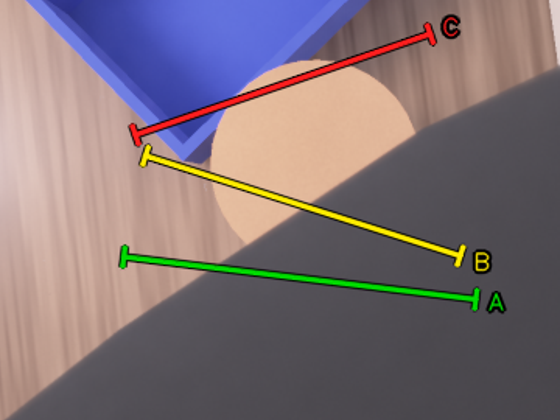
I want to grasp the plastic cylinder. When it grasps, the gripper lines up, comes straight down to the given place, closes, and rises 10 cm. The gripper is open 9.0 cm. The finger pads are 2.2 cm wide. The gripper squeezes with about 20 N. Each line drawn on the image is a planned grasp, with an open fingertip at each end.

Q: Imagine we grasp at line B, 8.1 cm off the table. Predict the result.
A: It's held firmly, and lifts cleanly.
